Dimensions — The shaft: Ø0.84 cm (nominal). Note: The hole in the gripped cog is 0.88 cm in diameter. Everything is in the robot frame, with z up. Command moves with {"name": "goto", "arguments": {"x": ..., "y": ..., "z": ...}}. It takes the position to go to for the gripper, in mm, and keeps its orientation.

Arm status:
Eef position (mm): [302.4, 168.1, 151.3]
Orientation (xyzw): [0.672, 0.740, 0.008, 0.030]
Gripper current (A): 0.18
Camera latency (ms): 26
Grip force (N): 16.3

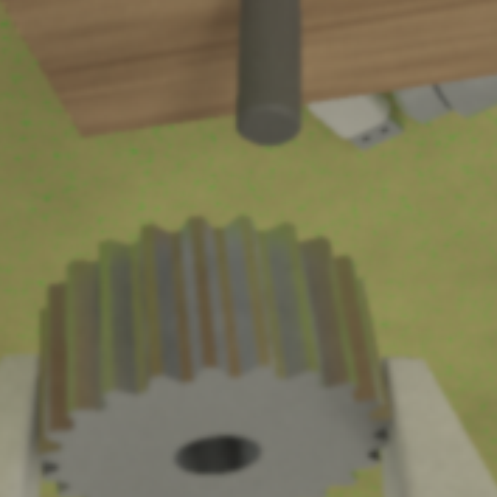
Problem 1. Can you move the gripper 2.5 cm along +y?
{"name": "goto", "arguments": {"x": 302.4, "y": 193.1, "z": 151.3}}

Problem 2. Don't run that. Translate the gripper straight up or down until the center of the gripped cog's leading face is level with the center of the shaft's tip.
{"name": "goto", "arguments": {"x": 302.4, "y": 168.1, "z": 122.1}}
